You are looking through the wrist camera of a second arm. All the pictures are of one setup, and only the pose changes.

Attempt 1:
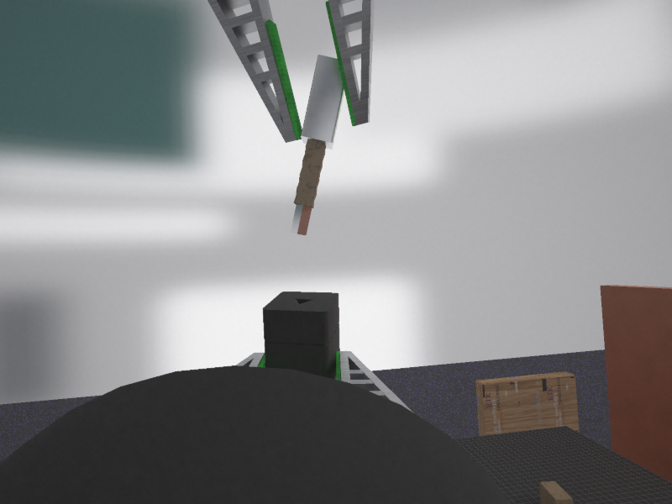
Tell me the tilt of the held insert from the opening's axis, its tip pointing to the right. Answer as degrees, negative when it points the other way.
-14

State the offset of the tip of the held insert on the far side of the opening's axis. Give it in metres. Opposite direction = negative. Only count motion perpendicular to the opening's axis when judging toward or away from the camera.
0.0011

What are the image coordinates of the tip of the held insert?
(297, 233)

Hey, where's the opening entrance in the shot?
(302, 300)

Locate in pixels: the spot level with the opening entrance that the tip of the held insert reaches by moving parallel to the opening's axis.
(300, 299)

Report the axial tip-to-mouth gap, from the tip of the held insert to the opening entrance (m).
0.0213

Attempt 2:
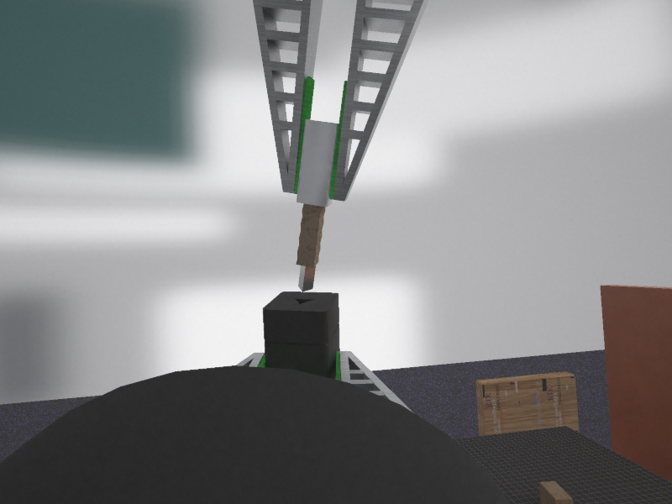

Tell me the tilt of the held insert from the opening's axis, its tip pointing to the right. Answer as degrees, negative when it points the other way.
-8

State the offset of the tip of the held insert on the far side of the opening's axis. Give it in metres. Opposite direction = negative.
0.0048

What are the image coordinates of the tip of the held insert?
(304, 289)

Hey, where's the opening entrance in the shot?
(302, 300)

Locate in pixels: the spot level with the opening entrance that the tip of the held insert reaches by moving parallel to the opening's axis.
(304, 296)

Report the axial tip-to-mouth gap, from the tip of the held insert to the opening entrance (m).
0.0025

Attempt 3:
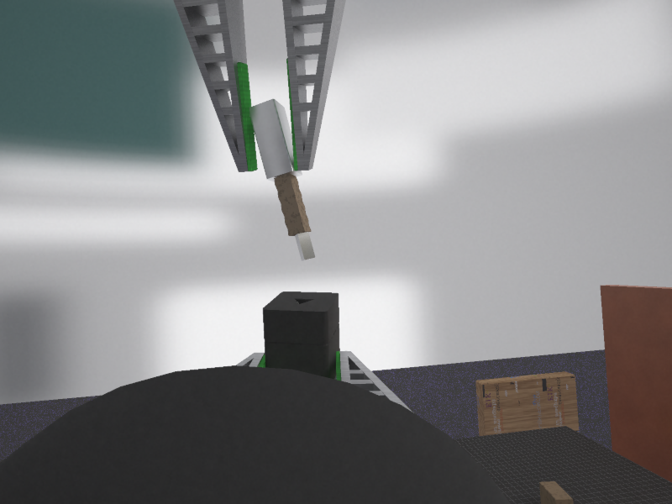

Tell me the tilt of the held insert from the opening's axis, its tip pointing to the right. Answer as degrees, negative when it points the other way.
13

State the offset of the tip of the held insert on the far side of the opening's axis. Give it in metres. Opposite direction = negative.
0.0092

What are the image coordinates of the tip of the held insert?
(307, 259)

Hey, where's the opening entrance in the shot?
(302, 300)

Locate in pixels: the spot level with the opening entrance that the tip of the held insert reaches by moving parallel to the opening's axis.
(308, 292)

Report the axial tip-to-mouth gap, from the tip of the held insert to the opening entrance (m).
0.0115

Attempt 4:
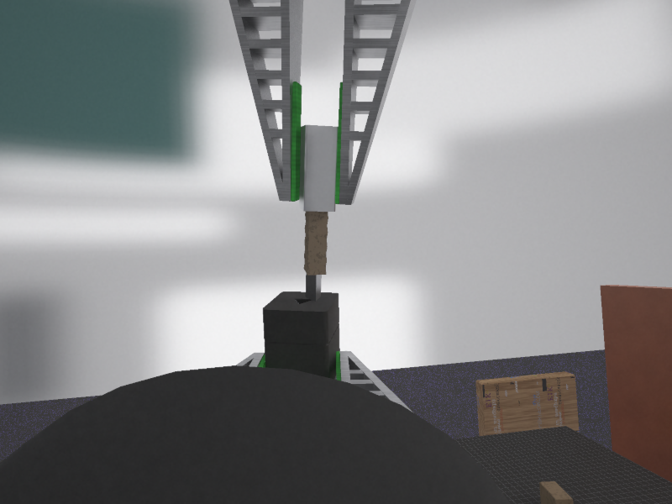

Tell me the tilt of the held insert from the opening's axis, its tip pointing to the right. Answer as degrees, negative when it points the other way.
-3

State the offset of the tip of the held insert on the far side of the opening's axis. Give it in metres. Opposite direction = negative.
0.0006

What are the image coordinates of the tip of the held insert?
(313, 298)

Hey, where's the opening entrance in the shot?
(302, 300)

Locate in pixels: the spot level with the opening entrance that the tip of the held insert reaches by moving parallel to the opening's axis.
(314, 299)

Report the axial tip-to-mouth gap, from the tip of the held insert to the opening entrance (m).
0.0003

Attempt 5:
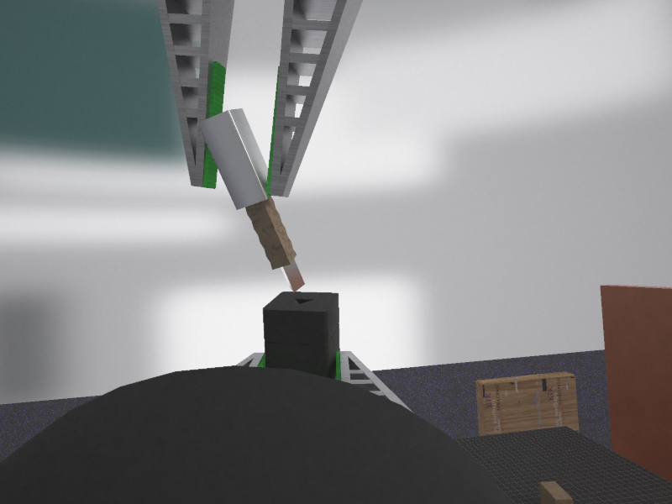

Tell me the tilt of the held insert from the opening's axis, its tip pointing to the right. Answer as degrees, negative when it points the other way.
20

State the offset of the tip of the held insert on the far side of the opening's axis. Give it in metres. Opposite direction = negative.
-0.0065

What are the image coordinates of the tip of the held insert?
(296, 288)

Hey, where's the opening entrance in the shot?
(302, 300)

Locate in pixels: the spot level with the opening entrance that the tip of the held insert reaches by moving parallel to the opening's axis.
(297, 306)

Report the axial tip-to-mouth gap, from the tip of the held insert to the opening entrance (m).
0.0057

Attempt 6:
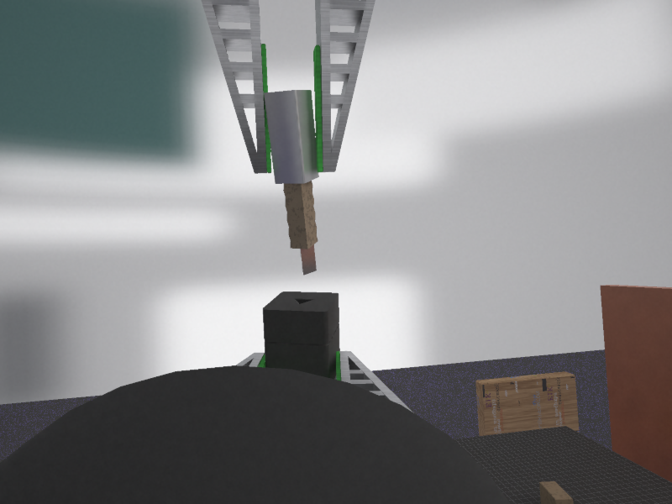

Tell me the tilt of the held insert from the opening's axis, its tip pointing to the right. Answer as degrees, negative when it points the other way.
4

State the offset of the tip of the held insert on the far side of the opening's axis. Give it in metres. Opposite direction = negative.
-0.0011

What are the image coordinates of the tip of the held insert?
(307, 272)

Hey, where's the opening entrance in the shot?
(302, 300)

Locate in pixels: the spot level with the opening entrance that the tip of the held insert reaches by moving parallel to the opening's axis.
(308, 301)

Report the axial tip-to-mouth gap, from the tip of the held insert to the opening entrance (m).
0.0095

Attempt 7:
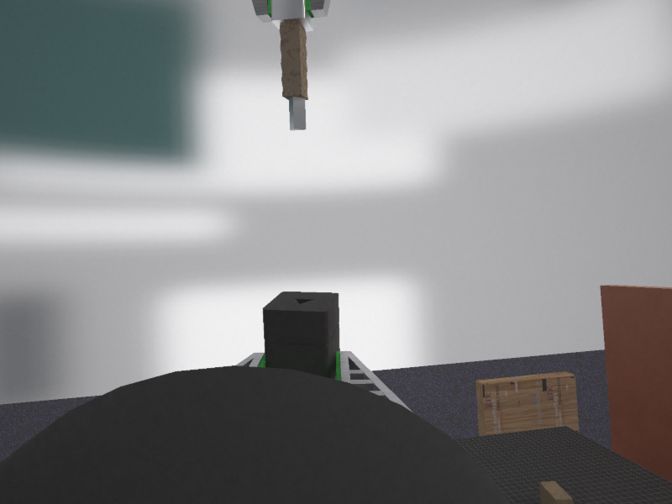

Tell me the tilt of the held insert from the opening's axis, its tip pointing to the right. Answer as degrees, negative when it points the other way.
0

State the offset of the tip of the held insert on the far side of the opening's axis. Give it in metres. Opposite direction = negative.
0.0000

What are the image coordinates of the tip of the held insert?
(296, 129)

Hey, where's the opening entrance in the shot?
(302, 300)

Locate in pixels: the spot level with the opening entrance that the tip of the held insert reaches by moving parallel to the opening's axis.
(302, 300)

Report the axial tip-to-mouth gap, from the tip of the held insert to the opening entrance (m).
0.0528
